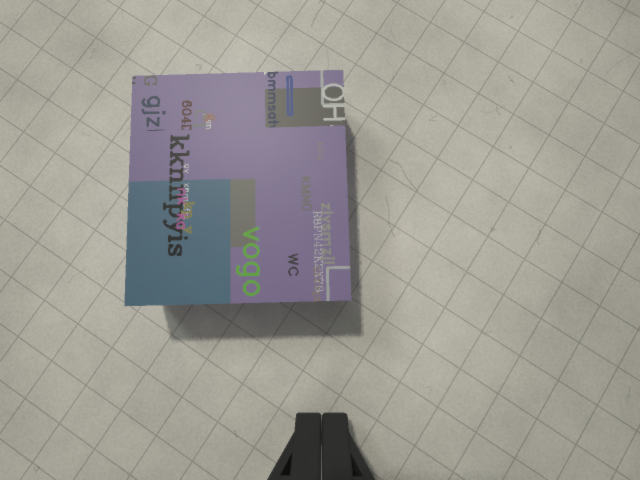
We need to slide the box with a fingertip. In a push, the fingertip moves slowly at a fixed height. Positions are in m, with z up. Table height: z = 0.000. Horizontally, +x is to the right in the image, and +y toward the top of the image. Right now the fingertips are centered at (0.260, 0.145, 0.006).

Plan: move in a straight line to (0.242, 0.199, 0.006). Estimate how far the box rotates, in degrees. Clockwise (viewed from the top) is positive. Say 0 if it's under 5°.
0
